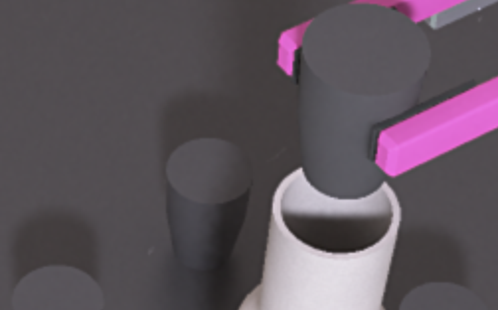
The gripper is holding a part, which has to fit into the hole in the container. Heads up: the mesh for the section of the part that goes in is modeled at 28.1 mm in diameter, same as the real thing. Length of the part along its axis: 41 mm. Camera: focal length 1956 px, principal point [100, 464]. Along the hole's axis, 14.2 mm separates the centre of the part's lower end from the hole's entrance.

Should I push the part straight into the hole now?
No. Shift the part 1.7 mm towards the camera. Then guide it straight in.
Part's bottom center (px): [344, 167]
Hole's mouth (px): [336, 209]
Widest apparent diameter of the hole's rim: 113 px
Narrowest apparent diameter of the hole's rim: 85 px
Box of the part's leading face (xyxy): [302, 135, 386, 199]
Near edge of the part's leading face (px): [338, 199]
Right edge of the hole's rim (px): [392, 219]
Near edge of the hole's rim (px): [328, 252]
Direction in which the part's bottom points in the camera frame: [-0.02, 0.55, 0.84]
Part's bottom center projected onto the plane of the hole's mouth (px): [337, 204]
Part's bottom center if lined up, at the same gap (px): [343, 172]
